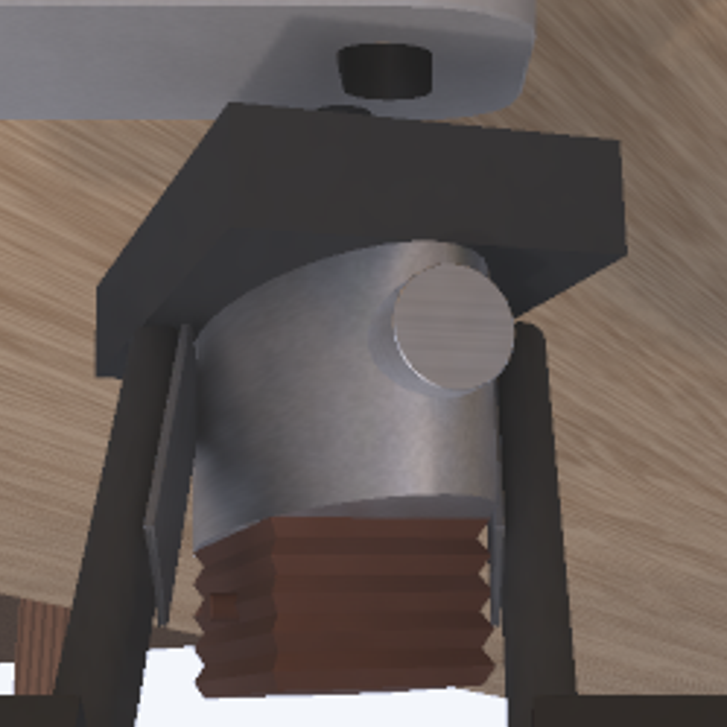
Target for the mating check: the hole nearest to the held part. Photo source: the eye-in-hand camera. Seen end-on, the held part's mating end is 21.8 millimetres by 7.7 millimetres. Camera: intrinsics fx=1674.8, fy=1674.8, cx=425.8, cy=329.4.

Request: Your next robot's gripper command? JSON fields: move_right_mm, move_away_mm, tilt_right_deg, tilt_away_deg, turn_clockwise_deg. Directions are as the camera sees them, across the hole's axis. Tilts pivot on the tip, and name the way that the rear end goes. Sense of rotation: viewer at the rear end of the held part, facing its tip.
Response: {"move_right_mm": 5.9, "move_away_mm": -0.3, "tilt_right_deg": -2, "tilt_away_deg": 8, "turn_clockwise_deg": -21}

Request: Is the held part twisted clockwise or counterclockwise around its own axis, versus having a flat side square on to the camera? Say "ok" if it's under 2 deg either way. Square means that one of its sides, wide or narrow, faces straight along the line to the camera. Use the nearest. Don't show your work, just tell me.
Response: clockwise

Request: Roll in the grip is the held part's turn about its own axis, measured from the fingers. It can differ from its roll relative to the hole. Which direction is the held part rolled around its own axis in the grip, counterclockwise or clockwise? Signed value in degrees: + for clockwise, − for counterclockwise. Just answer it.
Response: 21

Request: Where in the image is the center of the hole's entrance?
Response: (386, 73)

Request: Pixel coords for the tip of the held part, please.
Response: (323, 135)

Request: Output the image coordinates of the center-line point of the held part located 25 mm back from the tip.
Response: (329, 395)

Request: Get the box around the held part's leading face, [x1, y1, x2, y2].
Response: [277, 104, 371, 162]

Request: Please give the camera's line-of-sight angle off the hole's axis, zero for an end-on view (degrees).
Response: 77

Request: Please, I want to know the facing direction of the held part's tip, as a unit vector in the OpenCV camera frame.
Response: [-0.04, -0.97, 0.23]

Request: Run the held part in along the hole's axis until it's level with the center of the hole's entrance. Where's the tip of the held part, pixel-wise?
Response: (323, 73)

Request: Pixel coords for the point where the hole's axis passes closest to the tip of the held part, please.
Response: (385, 135)

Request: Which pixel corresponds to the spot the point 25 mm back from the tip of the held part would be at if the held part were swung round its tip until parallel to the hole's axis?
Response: (321, 400)
